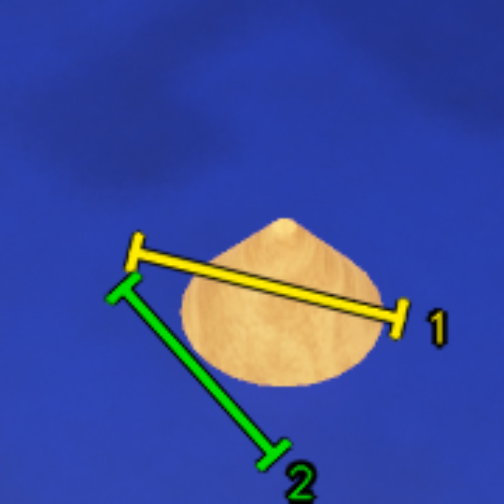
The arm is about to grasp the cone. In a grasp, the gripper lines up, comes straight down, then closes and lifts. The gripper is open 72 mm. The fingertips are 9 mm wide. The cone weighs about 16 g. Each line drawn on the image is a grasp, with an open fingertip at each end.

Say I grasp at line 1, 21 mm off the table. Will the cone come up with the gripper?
No.
